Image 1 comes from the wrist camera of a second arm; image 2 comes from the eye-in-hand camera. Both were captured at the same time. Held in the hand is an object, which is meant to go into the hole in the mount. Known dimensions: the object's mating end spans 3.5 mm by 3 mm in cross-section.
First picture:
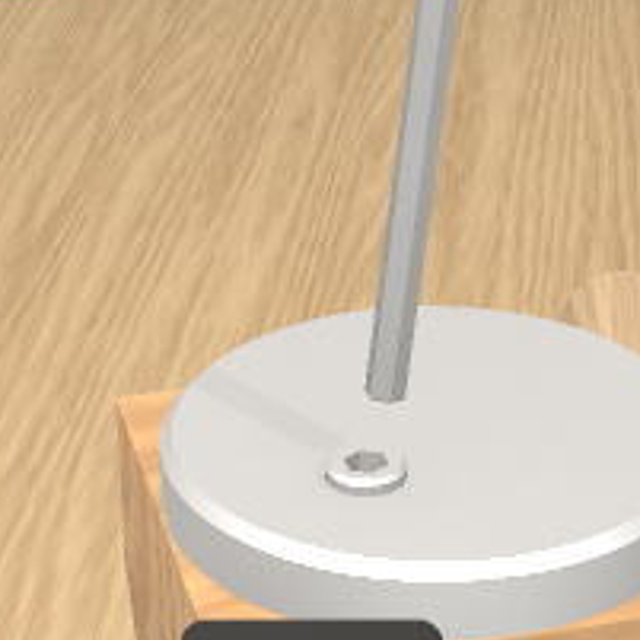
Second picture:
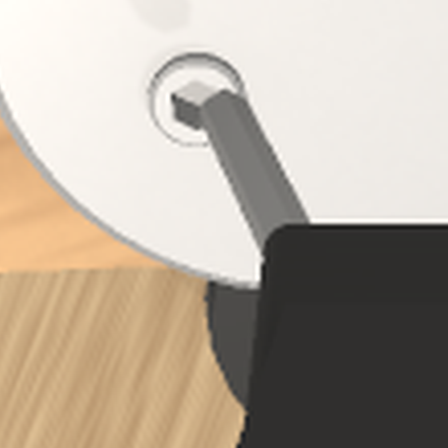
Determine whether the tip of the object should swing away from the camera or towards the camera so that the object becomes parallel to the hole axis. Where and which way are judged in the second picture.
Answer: towards
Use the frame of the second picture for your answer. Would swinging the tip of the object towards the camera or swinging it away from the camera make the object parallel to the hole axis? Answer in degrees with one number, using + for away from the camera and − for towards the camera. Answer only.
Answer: -7.6
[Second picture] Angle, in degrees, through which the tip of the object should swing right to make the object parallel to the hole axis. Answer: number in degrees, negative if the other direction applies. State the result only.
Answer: 9.0
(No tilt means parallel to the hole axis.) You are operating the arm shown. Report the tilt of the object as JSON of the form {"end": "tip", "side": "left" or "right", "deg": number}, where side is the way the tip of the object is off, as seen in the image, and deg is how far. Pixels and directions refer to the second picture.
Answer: {"end": "tip", "side": "left", "deg": 9.0}
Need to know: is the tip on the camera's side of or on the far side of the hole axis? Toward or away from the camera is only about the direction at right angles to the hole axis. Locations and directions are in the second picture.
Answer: camera's side
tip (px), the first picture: [384, 396]
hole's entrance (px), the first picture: [366, 461]
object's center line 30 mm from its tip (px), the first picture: [431, 43]
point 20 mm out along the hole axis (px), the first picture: [364, 242]
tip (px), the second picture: [224, 111]
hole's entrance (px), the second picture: [196, 105]
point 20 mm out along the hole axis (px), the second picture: [188, 238]
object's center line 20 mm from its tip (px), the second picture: [272, 210]
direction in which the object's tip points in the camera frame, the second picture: [-0.21, -0.17, 0.96]
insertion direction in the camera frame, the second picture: [-0.05, -0.29, 0.95]
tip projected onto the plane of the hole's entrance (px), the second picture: [225, 82]
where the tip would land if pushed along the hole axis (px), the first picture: [384, 448]
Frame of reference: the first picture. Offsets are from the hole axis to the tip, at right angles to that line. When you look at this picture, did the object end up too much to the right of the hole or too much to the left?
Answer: right
